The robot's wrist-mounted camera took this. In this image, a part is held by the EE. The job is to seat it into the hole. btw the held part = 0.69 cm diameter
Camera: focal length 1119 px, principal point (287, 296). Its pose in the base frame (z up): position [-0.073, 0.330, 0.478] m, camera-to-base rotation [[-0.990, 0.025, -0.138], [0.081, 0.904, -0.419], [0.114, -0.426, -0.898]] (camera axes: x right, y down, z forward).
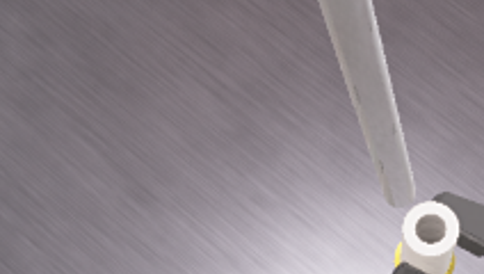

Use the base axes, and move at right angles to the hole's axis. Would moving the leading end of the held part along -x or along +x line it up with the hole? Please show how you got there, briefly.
Move right ≈ 8.0 mm, along [-0.96, 0.24, 0.15]
Move farther from the camera ≈ 1.0 mm, along [-0.20, -0.94, 0.26]
x: 8.0 × -0.96 + 1.0 × -0.2 = -7.9 mm
Final answer: -x

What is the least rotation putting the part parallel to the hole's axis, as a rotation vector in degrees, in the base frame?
[0, -6, 1]

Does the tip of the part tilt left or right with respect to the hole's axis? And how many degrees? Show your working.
Tip at (399, 192)
50 mm back along its center line: (375, 107)
If it were straight, that would be at (406, 106)
The difference has a component of 30.6 px left
At about 5.87 px/mm, that's 30.6 / 5.87 = 5.2 mm
Its tail end leans asin(5.2 / 50) = 6° that way, so its tip points right
Final answer: right, 6°

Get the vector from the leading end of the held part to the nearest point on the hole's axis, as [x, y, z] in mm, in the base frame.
[-7.9, 1.0, 1.4]

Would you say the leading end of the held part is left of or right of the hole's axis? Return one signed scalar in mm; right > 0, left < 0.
-8.0

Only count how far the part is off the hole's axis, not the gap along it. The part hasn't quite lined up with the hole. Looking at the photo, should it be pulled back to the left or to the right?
It should be pulled back to the right.

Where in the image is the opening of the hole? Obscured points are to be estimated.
(430, 228)

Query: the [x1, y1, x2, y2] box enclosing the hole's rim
[414, 213, 446, 244]

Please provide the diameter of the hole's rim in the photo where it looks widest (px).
32 px

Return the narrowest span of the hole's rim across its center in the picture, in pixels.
31 px

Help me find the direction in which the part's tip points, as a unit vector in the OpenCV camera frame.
[0.18, 0.20, 0.96]

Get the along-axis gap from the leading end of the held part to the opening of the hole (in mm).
29.3 mm

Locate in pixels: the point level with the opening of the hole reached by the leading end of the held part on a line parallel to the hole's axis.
(396, 228)
